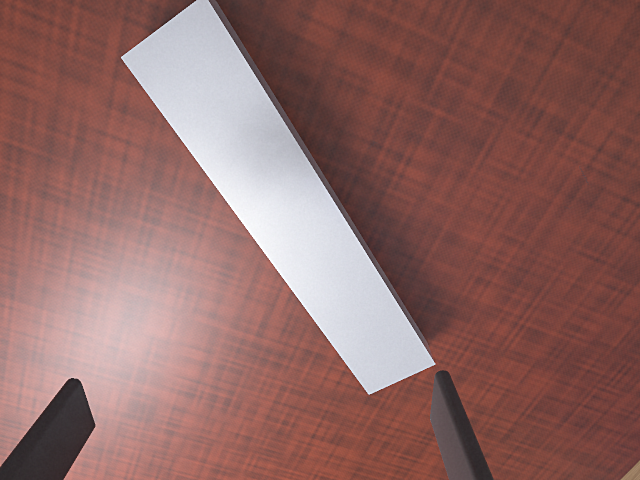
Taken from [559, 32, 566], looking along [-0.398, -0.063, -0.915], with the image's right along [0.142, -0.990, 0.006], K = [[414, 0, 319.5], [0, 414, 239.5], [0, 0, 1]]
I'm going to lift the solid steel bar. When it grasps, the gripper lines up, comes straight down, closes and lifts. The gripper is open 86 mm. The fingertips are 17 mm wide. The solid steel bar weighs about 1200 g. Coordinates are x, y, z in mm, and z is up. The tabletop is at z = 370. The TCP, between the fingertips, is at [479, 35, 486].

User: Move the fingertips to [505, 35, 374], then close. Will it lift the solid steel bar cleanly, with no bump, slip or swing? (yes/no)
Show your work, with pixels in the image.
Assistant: Open fingertips: [203, 181] and [384, 177]
Their height above the table: 4 mm
Way in: clear.
The fingers overlap it by 15 mm from their tips.
Width at the pads: 53 mm
Once gripped, the pads press on it about 25° from head-on.
Weight: about 1200 g
Center of mass: [304, 227], 27 mm horizontally from the middle of where it's gripped
That's more twist than the pads can resist.
Answer: no
